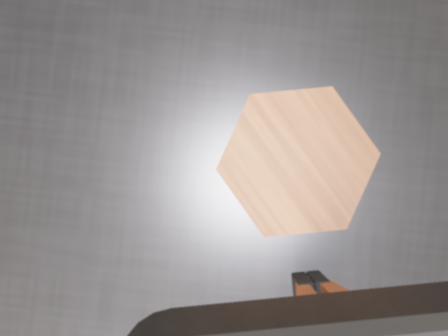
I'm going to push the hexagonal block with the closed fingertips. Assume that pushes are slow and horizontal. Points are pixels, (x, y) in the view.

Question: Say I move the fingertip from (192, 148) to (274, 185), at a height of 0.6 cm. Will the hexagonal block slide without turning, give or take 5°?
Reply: No

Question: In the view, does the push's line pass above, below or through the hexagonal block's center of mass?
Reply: Below it

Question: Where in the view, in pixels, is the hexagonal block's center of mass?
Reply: (296, 162)

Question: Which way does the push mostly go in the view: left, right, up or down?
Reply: right
